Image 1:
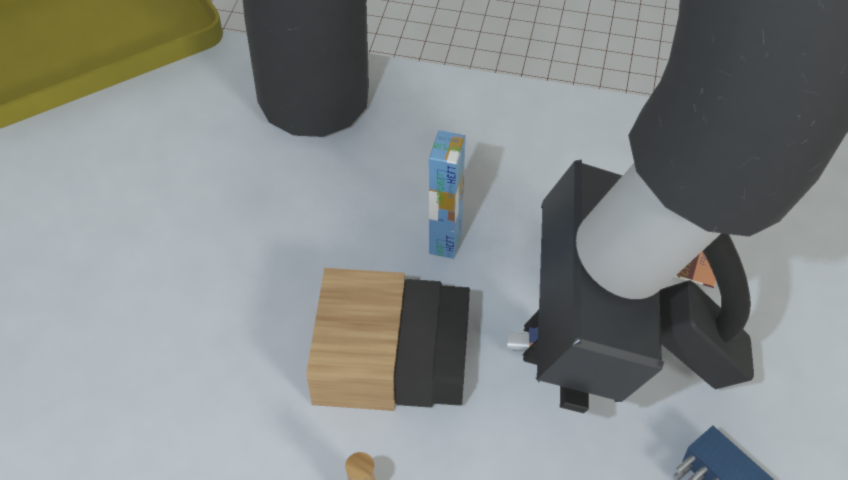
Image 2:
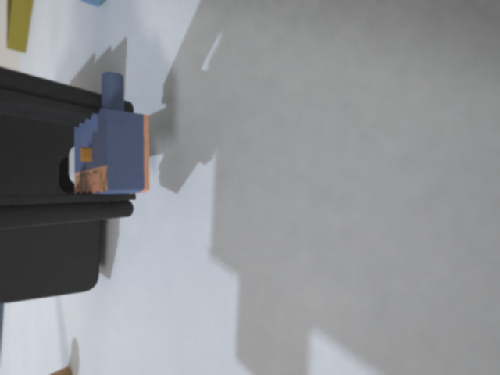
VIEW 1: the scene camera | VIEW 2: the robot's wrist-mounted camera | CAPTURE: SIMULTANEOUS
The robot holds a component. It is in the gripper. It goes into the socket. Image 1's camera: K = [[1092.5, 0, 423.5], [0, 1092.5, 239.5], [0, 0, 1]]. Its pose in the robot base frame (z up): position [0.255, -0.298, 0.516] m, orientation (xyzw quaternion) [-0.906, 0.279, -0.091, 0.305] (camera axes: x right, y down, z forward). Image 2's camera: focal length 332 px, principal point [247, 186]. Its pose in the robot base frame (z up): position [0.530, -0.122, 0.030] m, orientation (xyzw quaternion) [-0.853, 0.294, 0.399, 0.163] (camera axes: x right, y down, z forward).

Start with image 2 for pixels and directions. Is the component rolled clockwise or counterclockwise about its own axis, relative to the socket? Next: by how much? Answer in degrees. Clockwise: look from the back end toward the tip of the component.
2 deg counterclockwise
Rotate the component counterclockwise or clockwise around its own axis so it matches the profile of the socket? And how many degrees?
2 deg clockwise
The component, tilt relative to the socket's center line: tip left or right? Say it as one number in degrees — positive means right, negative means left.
-1
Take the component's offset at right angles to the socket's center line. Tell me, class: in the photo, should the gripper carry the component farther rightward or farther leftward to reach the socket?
It should carry it farther rightward.
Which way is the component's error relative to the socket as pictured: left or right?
Left
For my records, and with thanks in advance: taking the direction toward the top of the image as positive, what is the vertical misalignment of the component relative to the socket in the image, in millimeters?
+2 mm
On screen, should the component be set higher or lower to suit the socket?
lower
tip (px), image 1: [507, 340]
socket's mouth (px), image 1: [466, 342]
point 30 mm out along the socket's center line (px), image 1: [521, 346]
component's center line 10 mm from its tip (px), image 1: [525, 341]
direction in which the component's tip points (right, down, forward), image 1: [-1.00, -0.05, 0.03]
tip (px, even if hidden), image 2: [80, 165]
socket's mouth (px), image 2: [71, 175]
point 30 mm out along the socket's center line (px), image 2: [100, 170]
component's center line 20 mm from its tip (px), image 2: [106, 157]
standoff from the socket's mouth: 0.022 m
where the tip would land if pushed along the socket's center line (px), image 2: [62, 169]
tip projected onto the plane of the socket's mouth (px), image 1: [466, 337]
